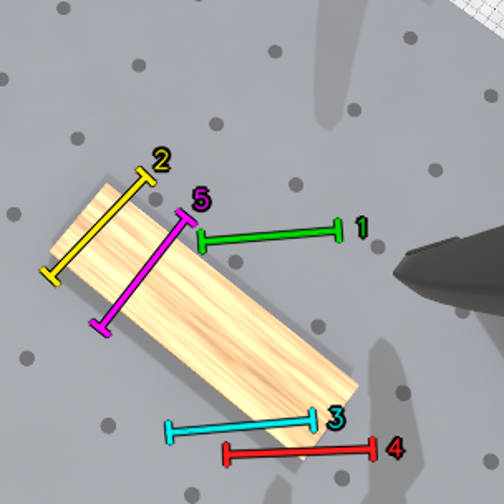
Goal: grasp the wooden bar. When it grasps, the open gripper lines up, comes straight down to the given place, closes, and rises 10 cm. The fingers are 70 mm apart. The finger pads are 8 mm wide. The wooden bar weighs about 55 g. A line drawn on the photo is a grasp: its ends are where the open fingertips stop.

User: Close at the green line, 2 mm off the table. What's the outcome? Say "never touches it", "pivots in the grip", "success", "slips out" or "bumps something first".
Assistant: bumps something first
